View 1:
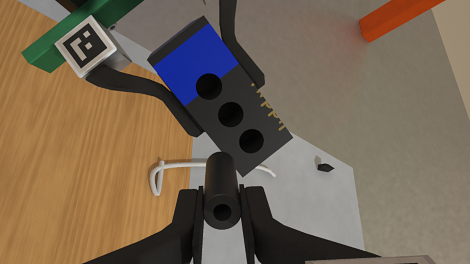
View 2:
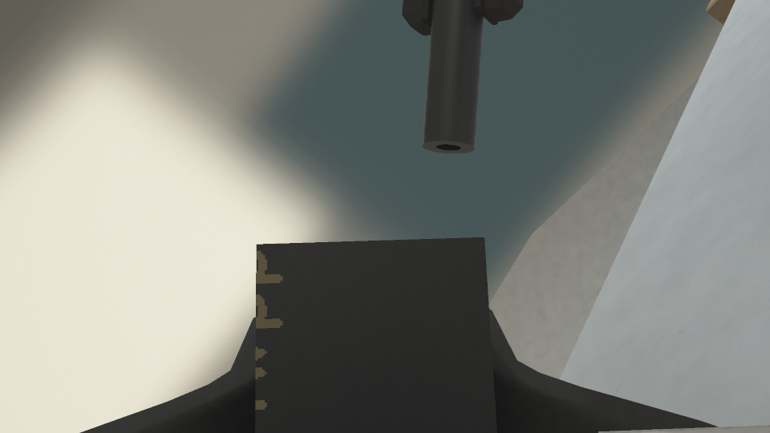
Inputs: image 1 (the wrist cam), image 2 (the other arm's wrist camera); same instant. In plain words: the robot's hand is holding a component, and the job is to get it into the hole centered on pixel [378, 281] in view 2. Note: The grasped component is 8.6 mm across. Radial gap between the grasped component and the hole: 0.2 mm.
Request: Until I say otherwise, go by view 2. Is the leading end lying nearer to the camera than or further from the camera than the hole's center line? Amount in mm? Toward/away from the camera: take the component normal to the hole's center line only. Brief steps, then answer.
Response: View 2: leading end at (448, 147), hole at (378, 281)
View 1: leading end at (220, 165), hole at (251, 141)
Let g be the gap along the axis, d the offset away from view 2's camera, and s the offset to the right in view 2
s ≈ 12.5 mm
In view 2 it looks 21.4 mm out along the axis: 1.0 g - 0.1 d + 0.01 s = 21.4
In view 1 it looks -0.7 mm out along the axis: 0.33 g + 0.94 d - 0.12 s = -0.7
Solving: g = 20.6 mm, d = -6.4 mm
=> 6.4 mm nearer
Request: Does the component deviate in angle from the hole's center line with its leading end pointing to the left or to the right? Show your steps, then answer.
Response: Leading end at (448, 147)
20 mm back along its center line: (456, 30)
If it were straight, that would be at (442, 34)
The difference has a component of 14.2 px to the right
At about 5.97 px/mm, that's 14.2 / 5.97 = 2.4 mm
Its rear end leans asin(2.4 / 20) = 7° that way, so its leading end points to the left
=> Left
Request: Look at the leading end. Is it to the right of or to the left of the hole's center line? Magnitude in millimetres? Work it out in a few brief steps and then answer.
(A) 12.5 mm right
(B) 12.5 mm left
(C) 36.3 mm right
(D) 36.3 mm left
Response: Leading end at (448, 147), hole at (378, 281)
Gap along the axis ≈ 20.8 mm
Pushed straight in, it lands at (455, 274)
Its miss has a component of 77.2 px to the right
Scale that way ≈ 6.17 px/mm
Offset = 77.2 / 6.17 = 12.5 mm
=> A
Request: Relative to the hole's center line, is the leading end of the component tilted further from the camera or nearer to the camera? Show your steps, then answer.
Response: Leading end at (448, 147)
20 mm back along its center line: (456, 30)
If it were straight, that would be at (442, 34)
The difference has a component of 3.6 px nearer to the camera
At about 2.82 px/mm, that's 3.6 / 2.82 = 1.3 mm
Its rear end leans asin(1.3 / 20) = 4° that way, so its leading end points further from the camera
=> Further
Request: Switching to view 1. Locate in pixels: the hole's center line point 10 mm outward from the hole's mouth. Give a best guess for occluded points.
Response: (258, 148)
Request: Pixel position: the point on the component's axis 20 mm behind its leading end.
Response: (221, 191)
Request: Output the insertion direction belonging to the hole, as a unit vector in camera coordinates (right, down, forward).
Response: [-0.18, -0.23, 0.96]
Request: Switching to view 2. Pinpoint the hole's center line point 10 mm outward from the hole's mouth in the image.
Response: (376, 223)
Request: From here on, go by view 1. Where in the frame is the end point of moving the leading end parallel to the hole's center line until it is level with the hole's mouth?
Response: (211, 146)
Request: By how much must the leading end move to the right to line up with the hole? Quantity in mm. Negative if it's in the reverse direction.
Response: +14.1
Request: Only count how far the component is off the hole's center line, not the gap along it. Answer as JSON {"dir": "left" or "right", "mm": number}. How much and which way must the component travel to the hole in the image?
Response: {"dir": "right", "mm": 14.1}
